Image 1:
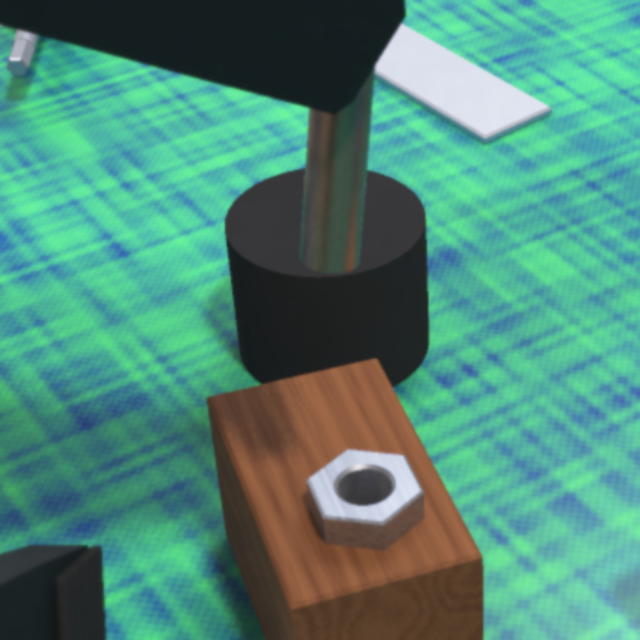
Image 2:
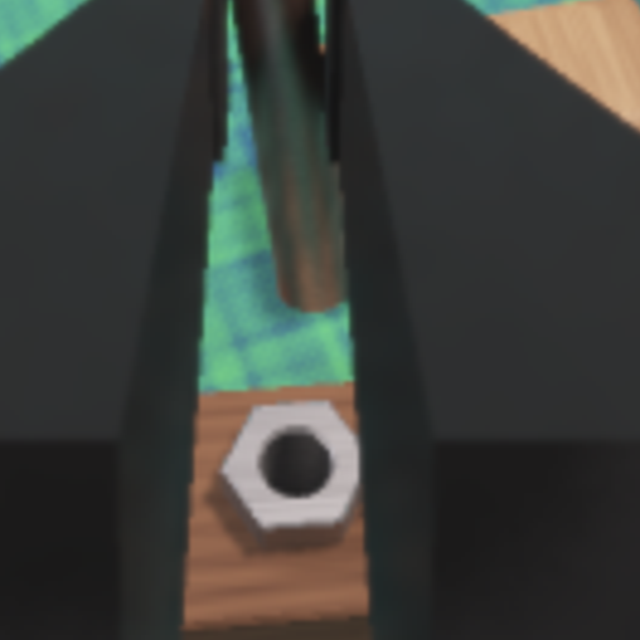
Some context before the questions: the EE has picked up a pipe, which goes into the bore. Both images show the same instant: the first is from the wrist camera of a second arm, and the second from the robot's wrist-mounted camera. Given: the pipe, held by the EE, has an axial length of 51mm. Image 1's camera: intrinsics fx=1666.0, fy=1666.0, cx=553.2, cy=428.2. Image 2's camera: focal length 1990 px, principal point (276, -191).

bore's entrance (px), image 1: (364, 484)
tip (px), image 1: (329, 259)
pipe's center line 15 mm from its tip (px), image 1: (337, 156)
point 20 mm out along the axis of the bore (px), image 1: (358, 382)
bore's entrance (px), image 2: (296, 461)
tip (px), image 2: (315, 282)
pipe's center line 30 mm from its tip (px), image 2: (283, 66)
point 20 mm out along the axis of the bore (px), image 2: (298, 373)
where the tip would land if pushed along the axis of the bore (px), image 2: (310, 485)
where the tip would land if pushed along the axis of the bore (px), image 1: (347, 495)

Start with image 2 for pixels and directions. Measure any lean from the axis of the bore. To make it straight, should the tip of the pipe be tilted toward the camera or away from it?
The tip should be tilted 9° away from the camera.

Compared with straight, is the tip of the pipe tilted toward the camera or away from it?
The tip is tilted 9° toward the camera.

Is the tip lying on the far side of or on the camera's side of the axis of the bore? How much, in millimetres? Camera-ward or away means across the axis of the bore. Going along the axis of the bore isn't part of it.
camera's side, 3 mm

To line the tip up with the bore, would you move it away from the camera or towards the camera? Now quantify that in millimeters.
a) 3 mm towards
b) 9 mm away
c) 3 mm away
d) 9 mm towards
c

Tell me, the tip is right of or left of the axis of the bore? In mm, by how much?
right, 2 mm

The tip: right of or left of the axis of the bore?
right
